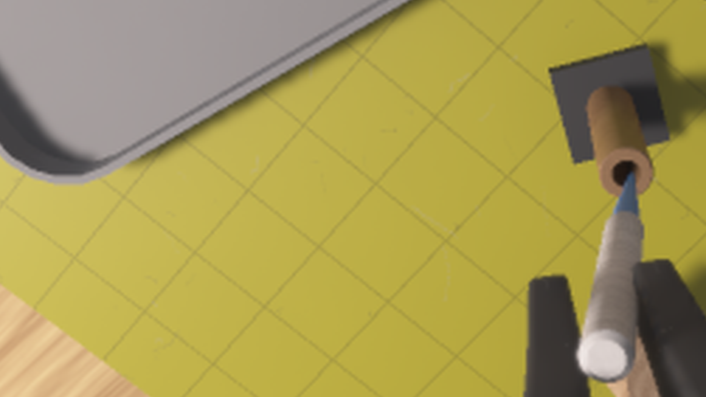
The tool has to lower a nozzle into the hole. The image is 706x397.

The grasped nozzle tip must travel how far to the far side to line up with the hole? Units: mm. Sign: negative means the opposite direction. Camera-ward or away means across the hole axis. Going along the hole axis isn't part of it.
6
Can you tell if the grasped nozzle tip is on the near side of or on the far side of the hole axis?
near side
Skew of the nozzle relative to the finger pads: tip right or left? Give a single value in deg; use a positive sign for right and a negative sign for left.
10
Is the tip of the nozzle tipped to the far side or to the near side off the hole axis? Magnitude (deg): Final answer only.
11° to the far side
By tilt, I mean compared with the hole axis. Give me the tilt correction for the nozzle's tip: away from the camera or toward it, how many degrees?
Toward the camera, 11°
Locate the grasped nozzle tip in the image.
[632, 175]
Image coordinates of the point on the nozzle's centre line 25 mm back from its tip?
[628, 199]
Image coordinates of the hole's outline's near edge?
[623, 160]
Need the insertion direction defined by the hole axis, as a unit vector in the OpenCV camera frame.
[0.10, -0.34, 0.94]
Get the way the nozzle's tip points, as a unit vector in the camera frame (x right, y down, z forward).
[0.22, -0.18, 0.96]
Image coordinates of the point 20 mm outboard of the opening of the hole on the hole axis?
[634, 205]
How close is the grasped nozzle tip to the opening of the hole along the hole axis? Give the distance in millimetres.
19 mm
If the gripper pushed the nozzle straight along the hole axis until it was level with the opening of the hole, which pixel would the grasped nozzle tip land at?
[624, 147]
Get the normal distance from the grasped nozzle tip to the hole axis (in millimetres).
7
